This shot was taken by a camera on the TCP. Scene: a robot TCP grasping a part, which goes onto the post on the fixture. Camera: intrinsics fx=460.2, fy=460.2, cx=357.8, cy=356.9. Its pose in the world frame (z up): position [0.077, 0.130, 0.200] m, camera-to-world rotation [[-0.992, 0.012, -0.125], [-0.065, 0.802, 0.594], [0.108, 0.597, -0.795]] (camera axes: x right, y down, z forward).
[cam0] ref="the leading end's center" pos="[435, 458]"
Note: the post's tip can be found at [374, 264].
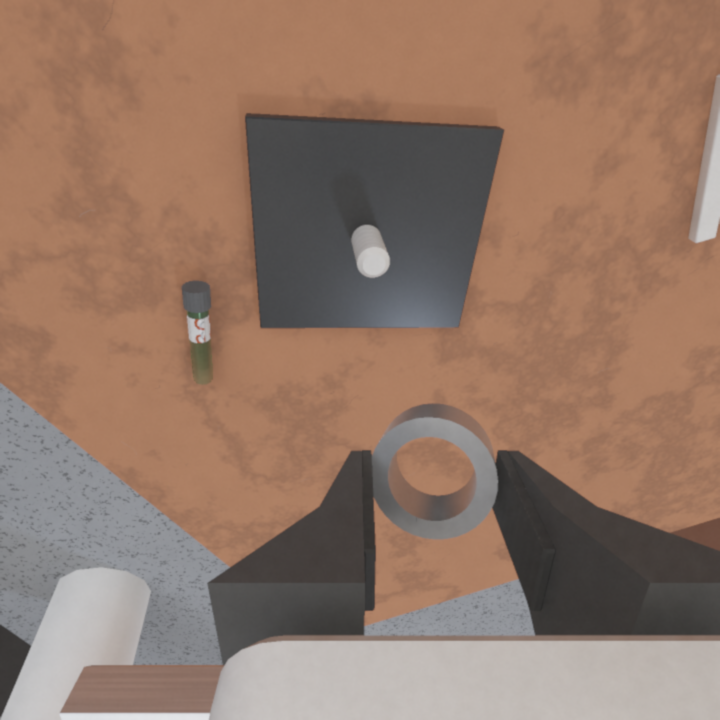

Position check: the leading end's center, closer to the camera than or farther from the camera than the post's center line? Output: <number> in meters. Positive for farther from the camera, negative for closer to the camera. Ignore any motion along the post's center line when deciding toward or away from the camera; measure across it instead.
+0.0044
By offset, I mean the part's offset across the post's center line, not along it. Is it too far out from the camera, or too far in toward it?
Too far out from the camera, 4.4 mm.
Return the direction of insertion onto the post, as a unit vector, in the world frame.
[0.00, 0.00, -1.00]
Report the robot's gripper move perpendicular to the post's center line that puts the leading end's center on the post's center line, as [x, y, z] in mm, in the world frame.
[1.9, -4.0, 0.0]
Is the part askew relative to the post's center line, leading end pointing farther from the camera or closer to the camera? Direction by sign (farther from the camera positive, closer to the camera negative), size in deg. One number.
+33
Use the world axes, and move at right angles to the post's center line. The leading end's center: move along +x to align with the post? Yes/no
Yes
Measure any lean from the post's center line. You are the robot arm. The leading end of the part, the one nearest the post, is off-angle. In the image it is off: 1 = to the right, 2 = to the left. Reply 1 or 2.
1
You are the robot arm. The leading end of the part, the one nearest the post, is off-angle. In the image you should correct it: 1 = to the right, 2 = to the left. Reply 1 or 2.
2
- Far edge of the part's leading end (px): [445, 511]
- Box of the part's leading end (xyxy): [379, 403, 494, 511]
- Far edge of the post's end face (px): [377, 274]
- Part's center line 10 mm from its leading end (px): [432, 474]
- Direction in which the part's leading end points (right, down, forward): [0.23, -0.14, 0.96]
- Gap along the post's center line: 0.0952 m
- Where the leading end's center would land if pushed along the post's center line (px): [377, 274]
